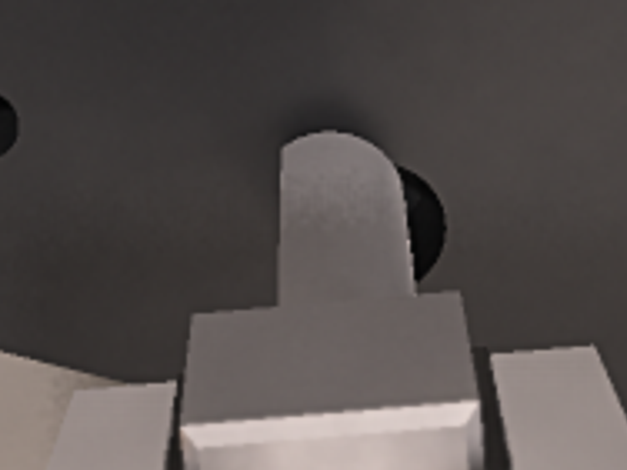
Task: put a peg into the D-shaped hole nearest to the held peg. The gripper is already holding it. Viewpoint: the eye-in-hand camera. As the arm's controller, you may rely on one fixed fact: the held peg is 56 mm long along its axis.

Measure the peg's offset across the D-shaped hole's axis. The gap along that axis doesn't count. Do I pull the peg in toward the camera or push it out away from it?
Push it out away from the camera, 6 mm.
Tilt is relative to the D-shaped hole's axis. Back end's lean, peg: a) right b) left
b
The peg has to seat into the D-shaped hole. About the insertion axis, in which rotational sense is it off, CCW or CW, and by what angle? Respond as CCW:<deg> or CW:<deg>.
CCW:24
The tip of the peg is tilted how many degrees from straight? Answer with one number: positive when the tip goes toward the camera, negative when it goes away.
-2°
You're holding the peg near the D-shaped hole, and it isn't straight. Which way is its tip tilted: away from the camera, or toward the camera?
away
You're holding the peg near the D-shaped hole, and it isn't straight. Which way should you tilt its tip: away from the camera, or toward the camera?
toward
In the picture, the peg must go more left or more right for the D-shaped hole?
More right
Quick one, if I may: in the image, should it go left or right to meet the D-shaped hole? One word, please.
right
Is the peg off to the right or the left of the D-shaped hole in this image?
The left
